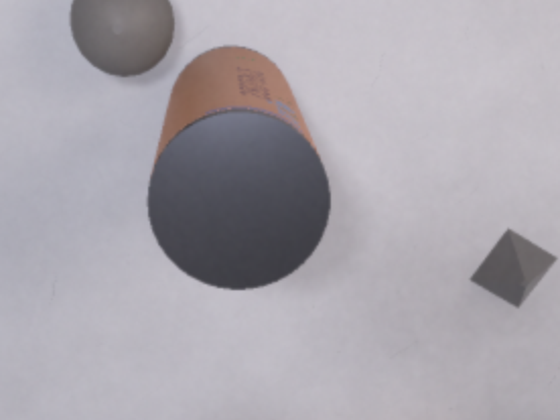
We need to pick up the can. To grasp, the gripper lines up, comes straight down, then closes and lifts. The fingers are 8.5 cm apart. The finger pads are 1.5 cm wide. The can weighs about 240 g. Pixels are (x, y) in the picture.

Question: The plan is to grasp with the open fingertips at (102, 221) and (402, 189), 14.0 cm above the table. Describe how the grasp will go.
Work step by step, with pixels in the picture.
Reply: Way in: clear.
Between the pads: nothing. They close 0.6 cm short of it.
Answer: The fingers miss it, and close on air.
